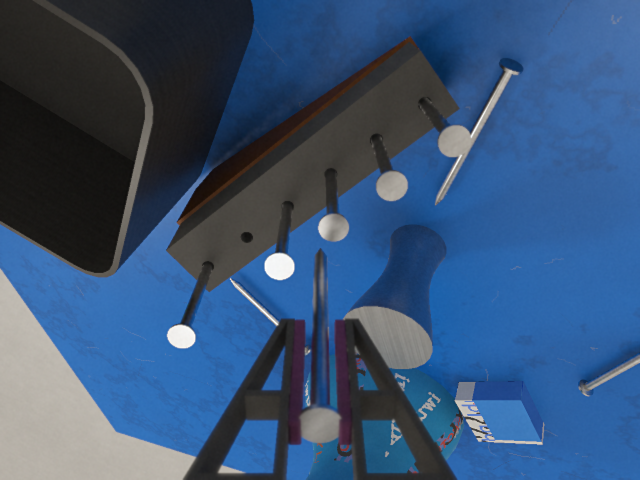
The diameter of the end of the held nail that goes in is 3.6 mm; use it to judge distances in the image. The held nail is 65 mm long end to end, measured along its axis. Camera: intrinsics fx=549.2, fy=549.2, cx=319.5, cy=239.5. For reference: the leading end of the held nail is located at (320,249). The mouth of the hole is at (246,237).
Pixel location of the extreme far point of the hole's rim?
(246,242)
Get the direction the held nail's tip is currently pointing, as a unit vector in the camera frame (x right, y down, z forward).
[0.00, -0.45, 0.89]
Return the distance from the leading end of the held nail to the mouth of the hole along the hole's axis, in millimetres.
39 mm
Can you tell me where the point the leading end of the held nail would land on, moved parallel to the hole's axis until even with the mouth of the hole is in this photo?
(320,196)
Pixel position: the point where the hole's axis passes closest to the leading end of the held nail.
(230,296)
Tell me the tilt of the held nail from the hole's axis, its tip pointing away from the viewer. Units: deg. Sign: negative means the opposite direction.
-1
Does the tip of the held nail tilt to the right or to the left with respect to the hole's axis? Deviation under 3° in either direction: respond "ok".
ok
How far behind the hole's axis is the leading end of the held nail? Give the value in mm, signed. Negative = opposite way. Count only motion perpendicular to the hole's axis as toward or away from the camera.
-19
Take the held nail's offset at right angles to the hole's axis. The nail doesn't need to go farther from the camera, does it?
Yes, it does.
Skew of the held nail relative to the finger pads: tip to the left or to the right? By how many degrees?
0°
